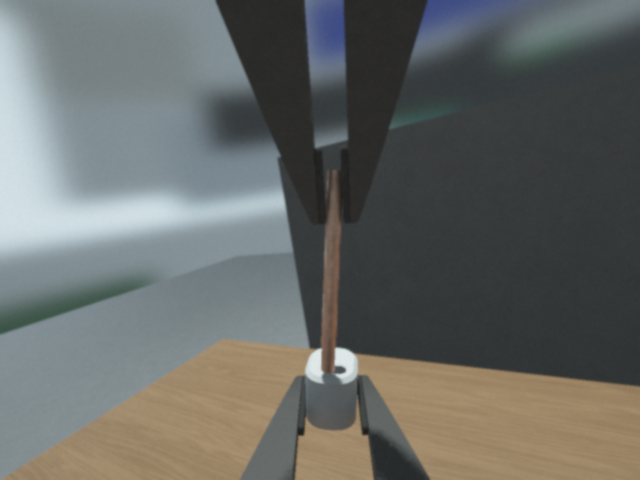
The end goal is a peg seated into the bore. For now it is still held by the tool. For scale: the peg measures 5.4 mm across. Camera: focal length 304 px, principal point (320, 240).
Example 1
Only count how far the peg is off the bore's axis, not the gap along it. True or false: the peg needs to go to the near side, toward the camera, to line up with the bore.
False

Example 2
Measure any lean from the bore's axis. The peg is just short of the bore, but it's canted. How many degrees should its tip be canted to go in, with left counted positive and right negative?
-2°

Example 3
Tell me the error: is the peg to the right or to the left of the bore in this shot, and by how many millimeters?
To the left, 4.3 millimeters
